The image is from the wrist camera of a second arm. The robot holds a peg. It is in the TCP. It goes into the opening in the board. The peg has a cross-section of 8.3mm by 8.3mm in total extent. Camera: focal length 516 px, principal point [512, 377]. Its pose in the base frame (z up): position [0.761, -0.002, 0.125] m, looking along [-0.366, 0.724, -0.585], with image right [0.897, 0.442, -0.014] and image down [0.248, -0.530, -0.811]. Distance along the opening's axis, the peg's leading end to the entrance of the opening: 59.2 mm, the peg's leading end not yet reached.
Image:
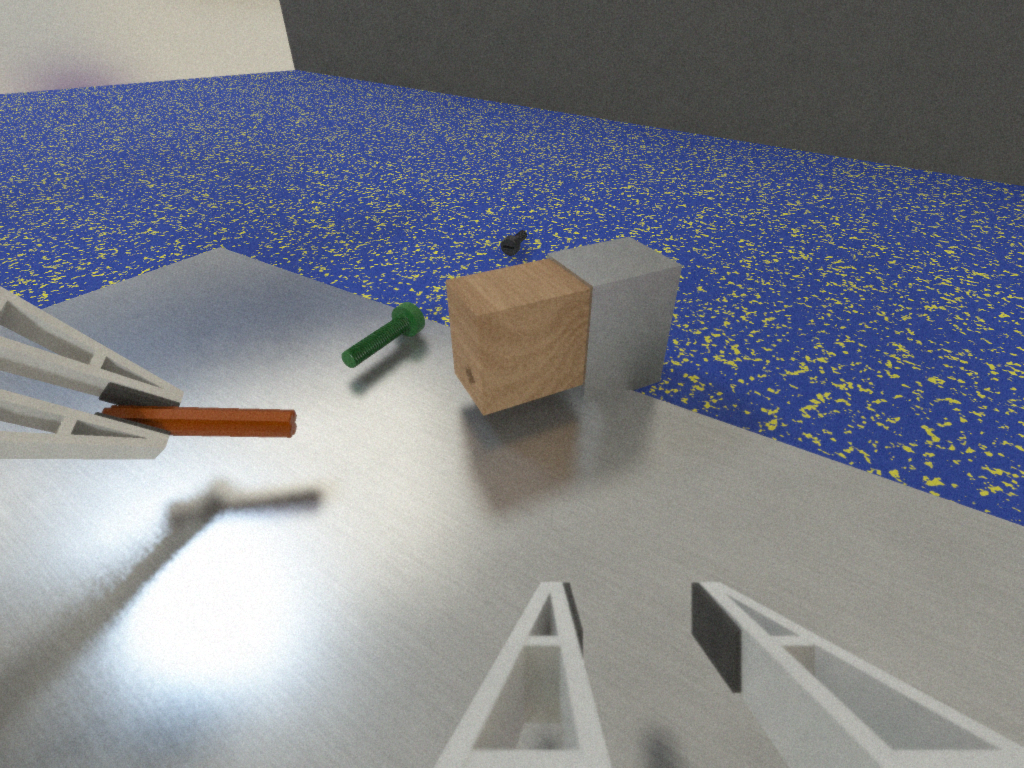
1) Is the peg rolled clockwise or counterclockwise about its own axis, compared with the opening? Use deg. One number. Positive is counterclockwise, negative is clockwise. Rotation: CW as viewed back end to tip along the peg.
-20

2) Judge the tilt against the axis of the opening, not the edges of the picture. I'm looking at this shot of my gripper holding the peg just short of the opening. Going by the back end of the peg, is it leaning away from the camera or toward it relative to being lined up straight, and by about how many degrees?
Away from the camera, 13°

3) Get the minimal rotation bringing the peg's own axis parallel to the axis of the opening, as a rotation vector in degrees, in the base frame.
[6, -4, 20]

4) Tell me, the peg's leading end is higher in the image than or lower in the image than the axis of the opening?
higher

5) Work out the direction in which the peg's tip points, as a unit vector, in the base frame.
[0.85, 0.52, -0.12]

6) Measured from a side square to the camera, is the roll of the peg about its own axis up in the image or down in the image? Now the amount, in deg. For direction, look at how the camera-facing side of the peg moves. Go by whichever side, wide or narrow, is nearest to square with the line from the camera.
up, 30°

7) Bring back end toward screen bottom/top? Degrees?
Toward screen bottom, 18°

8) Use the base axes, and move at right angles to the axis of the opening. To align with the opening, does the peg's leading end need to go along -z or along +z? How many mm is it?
+z, 1 mm

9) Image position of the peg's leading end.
[293, 423]

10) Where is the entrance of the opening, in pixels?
[470, 376]

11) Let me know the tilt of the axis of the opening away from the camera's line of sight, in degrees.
74°

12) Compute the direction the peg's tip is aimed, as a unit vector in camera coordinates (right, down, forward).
[0.99, 0.03, 0.13]

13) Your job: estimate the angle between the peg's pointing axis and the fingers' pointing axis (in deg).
38°

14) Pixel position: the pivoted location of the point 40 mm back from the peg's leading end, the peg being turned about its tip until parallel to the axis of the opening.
[149, 464]

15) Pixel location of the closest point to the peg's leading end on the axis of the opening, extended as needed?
[293, 425]

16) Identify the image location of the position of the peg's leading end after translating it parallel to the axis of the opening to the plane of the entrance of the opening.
[467, 374]
